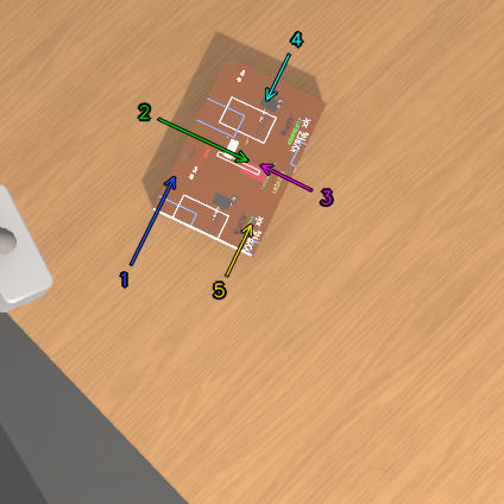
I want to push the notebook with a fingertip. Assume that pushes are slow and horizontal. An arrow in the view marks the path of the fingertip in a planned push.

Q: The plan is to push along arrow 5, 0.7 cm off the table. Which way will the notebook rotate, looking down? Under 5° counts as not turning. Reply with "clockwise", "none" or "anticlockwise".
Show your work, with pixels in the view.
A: The push goes from [226, 275] to [250, 225].
In the view, it goes mostly up.
The center of mass is at [240, 156].
The push's line passes right of the center of mass.
Pushing up, right of the center of mass, turns it counterclockwise.
Answer: anticlockwise
